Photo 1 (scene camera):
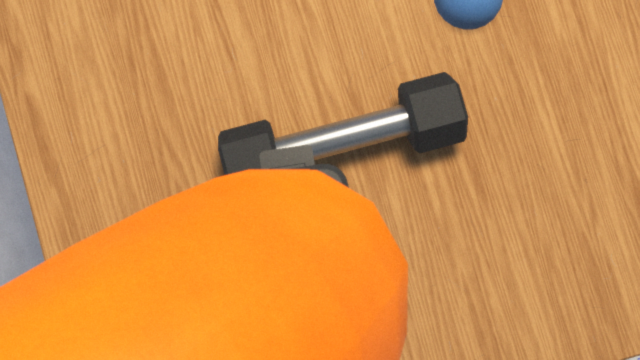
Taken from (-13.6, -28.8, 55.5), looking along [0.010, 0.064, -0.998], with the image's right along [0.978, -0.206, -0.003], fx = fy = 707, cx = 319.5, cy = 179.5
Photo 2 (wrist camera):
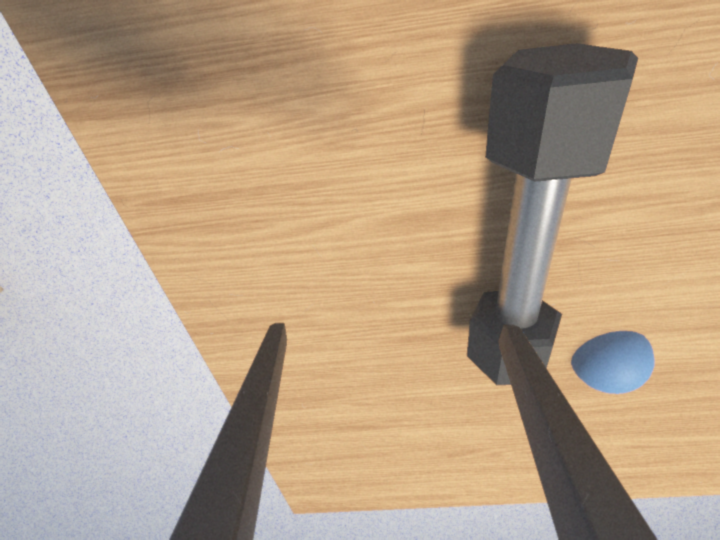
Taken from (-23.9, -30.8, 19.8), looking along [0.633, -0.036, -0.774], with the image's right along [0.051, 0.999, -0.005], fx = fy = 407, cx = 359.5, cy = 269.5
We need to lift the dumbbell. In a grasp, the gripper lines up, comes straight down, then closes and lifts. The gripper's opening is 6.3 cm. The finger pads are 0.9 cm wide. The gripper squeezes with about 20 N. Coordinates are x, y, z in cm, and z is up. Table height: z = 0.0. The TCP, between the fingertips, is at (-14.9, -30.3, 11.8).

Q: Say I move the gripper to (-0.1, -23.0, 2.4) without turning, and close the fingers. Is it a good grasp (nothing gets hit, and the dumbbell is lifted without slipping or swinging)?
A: No

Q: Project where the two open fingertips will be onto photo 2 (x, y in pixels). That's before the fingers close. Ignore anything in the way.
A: (445, 371) and (536, 372)

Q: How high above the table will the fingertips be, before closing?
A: 2.4 cm
